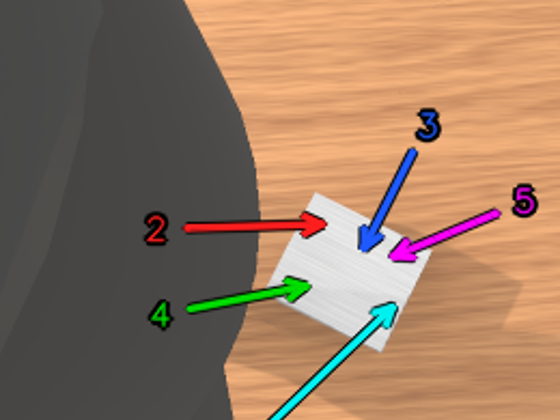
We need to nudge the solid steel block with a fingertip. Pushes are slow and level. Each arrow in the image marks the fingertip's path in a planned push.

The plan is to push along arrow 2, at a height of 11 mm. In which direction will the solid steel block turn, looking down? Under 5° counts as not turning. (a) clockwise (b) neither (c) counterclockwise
a
